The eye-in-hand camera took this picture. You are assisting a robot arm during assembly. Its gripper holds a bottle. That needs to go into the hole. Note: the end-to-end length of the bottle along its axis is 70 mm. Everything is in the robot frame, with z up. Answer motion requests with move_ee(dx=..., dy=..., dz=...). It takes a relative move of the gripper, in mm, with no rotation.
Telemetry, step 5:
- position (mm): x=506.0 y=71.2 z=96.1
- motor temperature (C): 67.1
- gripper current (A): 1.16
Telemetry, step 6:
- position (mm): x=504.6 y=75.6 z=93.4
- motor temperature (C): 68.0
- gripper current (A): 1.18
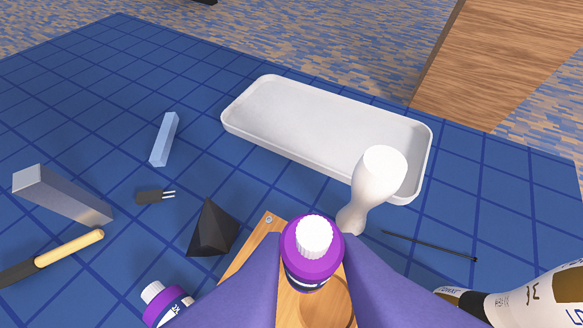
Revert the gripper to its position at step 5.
move_ee(dx=1.4, dy=-4.4, dz=2.7)
